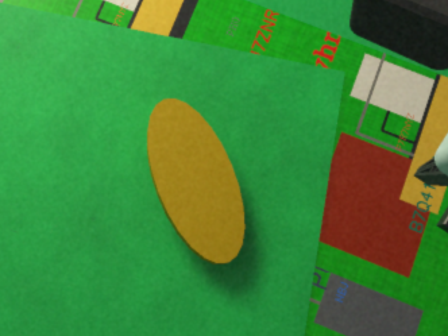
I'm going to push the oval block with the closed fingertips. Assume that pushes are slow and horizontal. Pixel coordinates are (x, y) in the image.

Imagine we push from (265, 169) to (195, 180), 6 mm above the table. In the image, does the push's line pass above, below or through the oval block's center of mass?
Through it

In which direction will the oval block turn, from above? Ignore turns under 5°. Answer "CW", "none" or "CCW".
none
